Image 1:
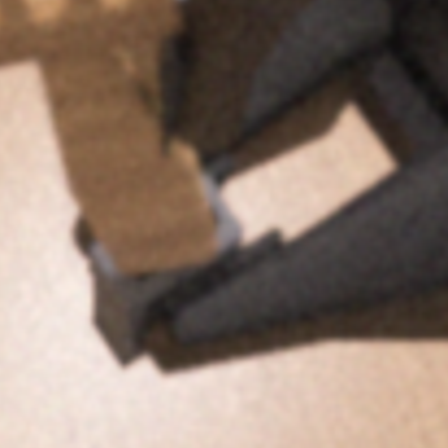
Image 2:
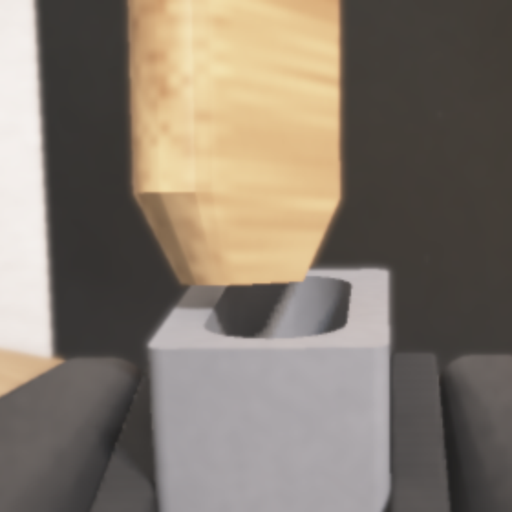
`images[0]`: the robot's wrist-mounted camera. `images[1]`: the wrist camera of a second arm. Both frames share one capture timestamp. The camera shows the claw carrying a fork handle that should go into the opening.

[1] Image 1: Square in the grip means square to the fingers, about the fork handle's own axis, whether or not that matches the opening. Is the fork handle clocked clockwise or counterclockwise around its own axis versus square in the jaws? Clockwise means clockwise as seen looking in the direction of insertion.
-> counterclockwise
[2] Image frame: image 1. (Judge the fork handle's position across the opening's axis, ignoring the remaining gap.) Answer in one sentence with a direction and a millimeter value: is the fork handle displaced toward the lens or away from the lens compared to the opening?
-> It is displaced 2.4 mm toward the lens.
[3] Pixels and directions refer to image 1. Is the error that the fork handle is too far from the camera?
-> No
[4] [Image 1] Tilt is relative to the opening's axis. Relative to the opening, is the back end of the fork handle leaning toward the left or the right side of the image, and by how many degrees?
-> Toward the left side, 6 degrees
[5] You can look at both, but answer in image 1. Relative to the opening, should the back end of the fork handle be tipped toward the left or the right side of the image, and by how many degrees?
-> Toward the right side, 6 degrees
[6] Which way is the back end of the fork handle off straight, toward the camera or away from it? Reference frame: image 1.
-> Toward the camera, by 6°.
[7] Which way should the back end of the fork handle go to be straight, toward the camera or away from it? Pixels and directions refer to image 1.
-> Away from the camera, by 6°.
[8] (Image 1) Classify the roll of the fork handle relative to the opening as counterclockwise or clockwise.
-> clockwise
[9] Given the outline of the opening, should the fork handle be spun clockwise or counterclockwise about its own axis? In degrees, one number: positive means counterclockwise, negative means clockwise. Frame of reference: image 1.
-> 24
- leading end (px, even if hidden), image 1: (167, 255)
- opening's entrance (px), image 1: (168, 239)
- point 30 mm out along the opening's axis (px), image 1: (179, 174)
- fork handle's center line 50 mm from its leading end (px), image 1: (130, 173)
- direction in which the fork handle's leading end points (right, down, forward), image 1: [0.13, 0.25, 0.96]
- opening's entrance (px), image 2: (282, 303)
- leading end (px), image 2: (244, 282)
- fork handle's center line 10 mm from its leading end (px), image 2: (241, 64)
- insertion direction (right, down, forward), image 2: [0.01, 0.96, 0.29]
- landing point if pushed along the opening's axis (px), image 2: (245, 298)
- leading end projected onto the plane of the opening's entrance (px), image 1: (167, 256)
